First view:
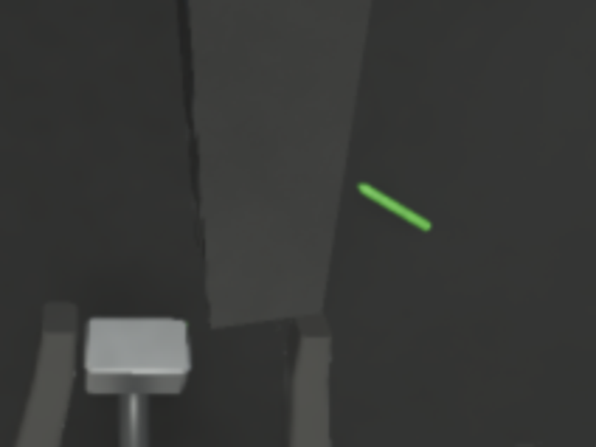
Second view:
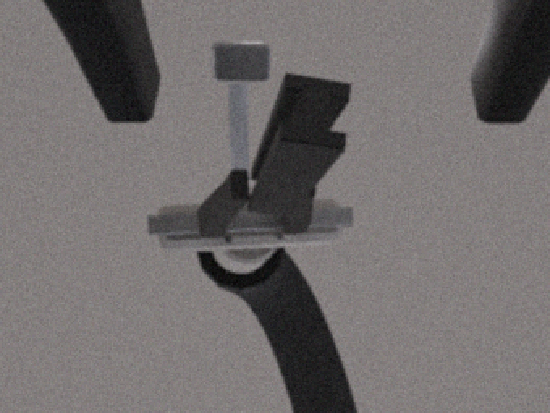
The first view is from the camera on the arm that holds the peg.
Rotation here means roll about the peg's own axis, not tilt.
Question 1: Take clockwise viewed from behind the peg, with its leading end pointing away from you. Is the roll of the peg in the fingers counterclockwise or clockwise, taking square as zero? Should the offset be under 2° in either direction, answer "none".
counterclockwise

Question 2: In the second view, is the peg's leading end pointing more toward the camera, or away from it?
toward

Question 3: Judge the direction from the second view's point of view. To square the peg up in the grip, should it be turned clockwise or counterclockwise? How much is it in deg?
counterclockwise, 10°

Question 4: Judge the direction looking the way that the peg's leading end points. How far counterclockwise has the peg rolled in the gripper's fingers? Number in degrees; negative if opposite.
10
